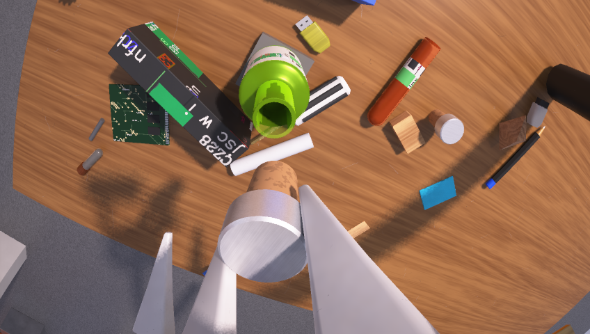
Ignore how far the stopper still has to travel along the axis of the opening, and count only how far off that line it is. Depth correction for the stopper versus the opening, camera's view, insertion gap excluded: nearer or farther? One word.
nearer
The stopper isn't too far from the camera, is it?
Yes, it is.
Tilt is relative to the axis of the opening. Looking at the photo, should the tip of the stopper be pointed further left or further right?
It should be pointed further left.
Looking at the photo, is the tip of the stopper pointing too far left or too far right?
It's pointing too far right.
